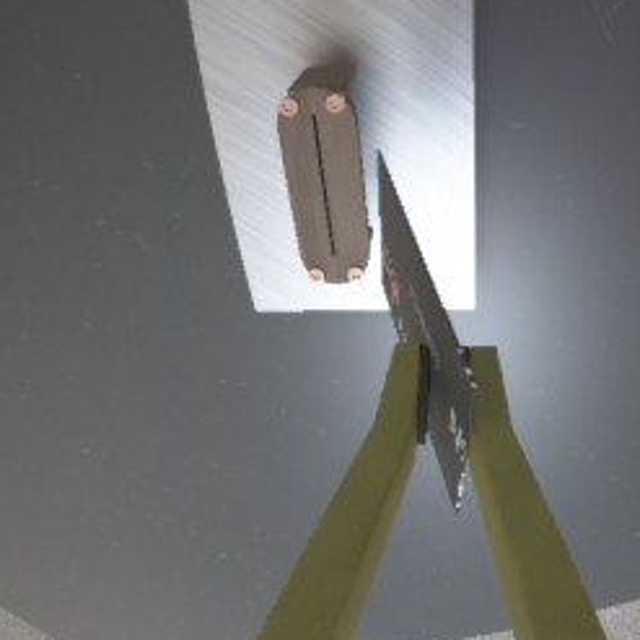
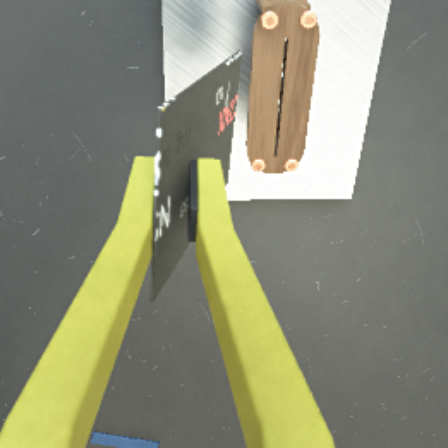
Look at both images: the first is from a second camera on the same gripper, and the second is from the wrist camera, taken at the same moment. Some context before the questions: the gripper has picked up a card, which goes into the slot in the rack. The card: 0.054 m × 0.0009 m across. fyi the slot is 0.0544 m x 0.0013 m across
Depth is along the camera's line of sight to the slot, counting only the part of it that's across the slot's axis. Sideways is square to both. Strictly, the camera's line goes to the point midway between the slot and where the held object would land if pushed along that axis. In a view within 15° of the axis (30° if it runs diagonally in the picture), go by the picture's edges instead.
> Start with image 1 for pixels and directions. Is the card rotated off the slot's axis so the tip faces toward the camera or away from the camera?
Toward
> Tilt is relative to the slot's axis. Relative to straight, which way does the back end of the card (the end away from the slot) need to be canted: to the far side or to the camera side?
Camera side
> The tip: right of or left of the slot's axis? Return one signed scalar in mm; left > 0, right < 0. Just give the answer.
-20.9
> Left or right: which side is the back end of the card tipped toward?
Right
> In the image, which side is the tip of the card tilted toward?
Left
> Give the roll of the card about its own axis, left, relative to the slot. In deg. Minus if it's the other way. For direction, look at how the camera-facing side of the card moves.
-3
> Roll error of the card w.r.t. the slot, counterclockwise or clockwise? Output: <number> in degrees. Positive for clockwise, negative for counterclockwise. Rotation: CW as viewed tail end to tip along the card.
3
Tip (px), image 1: (380, 223)
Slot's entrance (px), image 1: (324, 188)
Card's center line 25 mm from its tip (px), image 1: (399, 277)
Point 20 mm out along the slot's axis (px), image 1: (312, 217)
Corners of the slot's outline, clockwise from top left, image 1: (312, 117), (316, 117), (335, 253), (332, 253)
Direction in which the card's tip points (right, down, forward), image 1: [-0.28, -0.77, 0.58]
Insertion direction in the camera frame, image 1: [0.04, -0.69, 0.72]
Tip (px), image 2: (233, 119)
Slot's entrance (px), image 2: (280, 101)
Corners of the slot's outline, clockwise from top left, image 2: (284, 41), (288, 41), (276, 155), (274, 155)
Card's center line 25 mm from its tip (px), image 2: (217, 139)
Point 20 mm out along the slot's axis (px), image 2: (288, 122)
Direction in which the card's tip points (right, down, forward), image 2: [0.33, -0.38, 0.86]
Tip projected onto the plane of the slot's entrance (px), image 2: (230, 97)
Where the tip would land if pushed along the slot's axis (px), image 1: (387, 192)
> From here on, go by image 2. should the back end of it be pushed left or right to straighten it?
right
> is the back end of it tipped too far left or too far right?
left
